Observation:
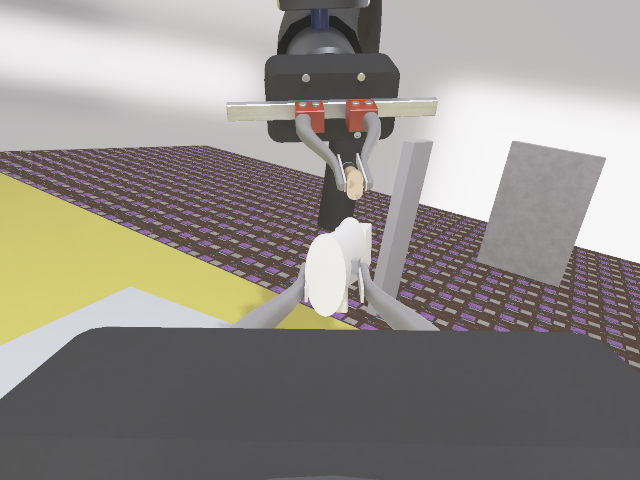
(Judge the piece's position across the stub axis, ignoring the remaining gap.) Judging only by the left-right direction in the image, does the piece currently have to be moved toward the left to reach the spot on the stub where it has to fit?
Yes

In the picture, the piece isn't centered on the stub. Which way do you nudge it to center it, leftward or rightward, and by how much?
Leftward, 1.4 mm

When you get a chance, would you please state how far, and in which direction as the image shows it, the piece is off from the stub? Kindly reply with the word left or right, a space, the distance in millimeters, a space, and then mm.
right 1.4 mm

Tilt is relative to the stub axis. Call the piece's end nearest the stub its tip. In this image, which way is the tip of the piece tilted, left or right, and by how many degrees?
Right, 14 degrees

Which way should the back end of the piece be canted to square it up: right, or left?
It should be canted right.

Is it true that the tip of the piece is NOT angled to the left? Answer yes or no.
yes

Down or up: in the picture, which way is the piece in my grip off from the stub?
down

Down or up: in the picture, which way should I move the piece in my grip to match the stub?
up
